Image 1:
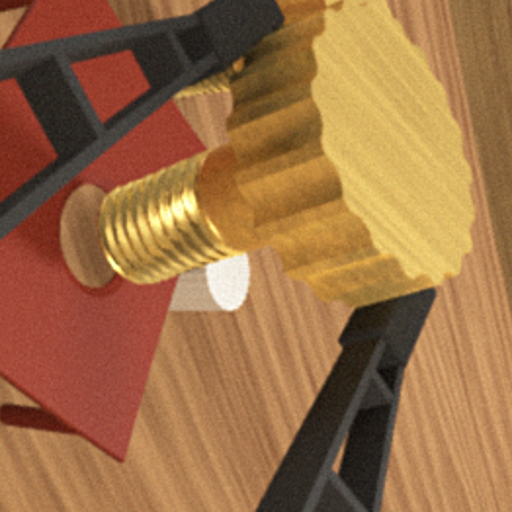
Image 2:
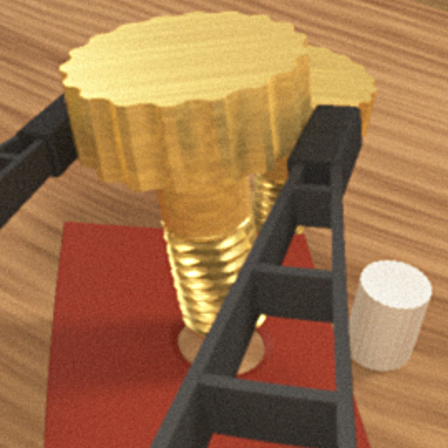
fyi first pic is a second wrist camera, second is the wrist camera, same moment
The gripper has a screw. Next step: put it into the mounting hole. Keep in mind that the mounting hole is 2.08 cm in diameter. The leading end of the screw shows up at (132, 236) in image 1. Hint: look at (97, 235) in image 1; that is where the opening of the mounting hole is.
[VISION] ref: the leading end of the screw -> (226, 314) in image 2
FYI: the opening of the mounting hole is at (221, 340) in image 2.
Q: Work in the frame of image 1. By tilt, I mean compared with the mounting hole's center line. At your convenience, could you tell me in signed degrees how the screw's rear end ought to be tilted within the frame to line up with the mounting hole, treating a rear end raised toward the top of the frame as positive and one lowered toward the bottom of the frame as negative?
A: -12°

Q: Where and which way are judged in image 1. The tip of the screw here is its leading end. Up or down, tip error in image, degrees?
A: Down 12°

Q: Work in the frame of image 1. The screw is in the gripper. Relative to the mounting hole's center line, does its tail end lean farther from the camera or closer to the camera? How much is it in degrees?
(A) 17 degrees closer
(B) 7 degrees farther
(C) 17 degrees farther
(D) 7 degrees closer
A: D
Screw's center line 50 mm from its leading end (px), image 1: (330, 164)
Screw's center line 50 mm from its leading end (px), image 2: (192, 119)
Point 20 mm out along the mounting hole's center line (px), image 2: (229, 279)
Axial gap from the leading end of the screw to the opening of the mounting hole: 9.3 mm
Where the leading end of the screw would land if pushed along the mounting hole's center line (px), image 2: (222, 341)
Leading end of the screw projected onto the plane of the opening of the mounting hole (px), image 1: (97, 237)
